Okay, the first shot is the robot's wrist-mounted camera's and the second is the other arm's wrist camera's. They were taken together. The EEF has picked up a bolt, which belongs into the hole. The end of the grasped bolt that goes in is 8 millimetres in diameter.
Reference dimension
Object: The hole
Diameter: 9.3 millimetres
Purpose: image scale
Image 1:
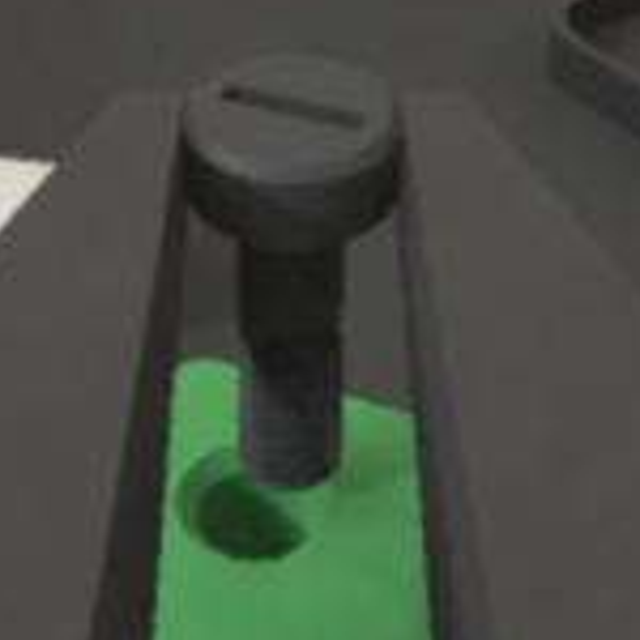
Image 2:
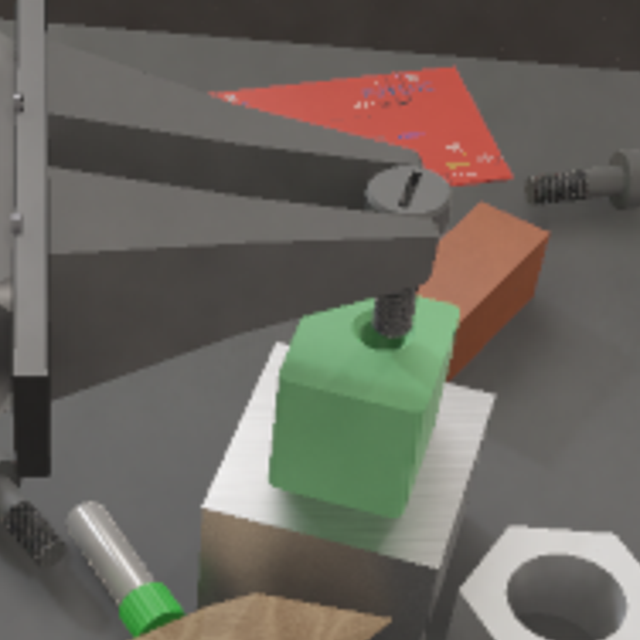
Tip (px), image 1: (290, 455)
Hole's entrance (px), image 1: (256, 499)
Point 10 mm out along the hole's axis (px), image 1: (255, 392)
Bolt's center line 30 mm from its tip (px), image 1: (292, 120)
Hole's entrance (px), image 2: (383, 329)
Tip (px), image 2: (392, 325)
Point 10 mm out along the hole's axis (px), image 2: (390, 289)
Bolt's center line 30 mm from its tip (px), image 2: (409, 194)
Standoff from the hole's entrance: 3.3 mm
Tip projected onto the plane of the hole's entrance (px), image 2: (389, 338)
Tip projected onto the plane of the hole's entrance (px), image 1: (290, 490)
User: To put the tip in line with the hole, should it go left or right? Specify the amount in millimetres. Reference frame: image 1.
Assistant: Left, 2.6 mm
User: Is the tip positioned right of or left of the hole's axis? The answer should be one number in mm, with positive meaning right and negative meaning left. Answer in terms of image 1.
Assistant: 2.6
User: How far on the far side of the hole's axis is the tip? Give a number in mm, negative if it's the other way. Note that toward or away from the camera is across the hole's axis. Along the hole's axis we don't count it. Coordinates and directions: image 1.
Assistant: 0.9
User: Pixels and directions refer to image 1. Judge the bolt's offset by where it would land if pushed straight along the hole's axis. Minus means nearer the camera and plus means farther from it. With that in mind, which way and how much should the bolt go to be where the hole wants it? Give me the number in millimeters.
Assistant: -0.9 mm
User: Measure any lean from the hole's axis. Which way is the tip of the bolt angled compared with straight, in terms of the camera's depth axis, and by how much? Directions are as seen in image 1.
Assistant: Away from the camera, 2°
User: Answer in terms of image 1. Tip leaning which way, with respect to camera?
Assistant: Away from the camera.
